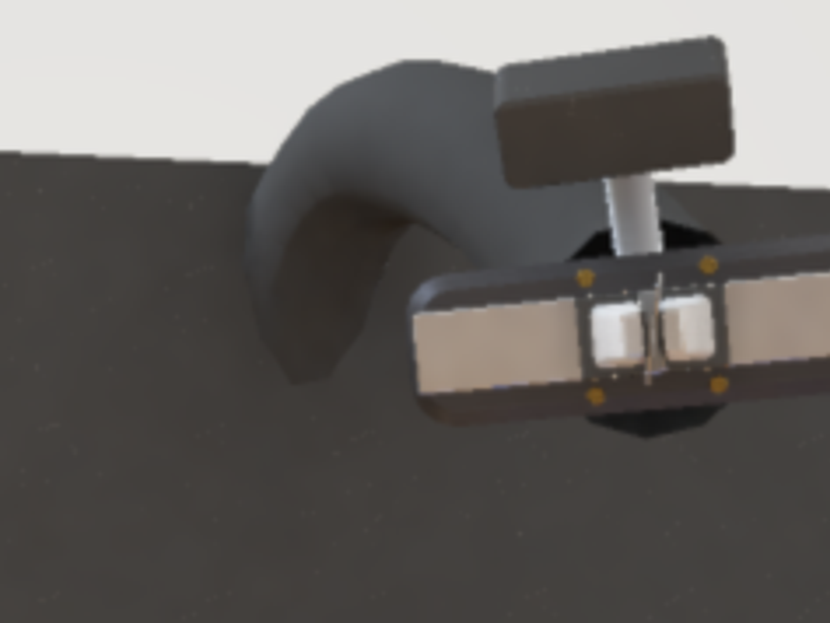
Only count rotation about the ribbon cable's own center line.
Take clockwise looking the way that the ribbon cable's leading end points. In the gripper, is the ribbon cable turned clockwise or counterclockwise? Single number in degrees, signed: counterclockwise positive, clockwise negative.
12
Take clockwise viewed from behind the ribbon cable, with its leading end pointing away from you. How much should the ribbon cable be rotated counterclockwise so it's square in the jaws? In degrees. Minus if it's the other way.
-12
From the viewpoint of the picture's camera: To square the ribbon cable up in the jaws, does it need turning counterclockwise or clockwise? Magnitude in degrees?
Counterclockwise, 12 deg
